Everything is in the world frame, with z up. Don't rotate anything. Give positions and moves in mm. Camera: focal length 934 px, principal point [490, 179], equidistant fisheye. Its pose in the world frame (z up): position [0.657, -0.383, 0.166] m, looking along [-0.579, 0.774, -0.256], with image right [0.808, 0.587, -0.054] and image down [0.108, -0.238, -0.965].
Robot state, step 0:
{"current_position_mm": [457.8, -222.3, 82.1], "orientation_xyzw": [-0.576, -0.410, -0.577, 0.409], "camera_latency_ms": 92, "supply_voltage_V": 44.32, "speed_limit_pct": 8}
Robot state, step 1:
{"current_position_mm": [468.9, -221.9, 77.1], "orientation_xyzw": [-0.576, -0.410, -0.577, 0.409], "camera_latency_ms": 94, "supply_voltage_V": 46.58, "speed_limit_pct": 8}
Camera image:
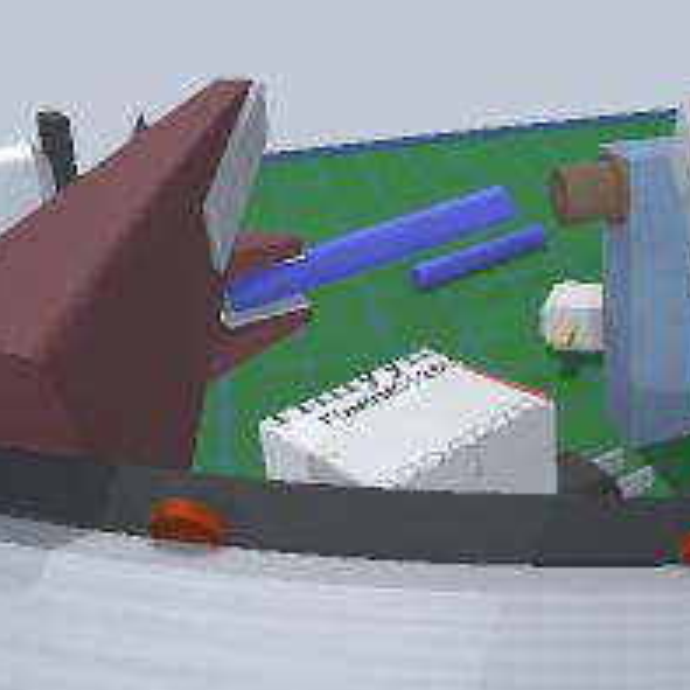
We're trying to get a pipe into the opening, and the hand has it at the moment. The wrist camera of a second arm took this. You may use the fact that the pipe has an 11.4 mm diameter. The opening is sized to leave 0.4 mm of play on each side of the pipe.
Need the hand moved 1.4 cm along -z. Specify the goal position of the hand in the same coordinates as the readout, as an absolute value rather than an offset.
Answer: [468.9, -221.9, 63.1]
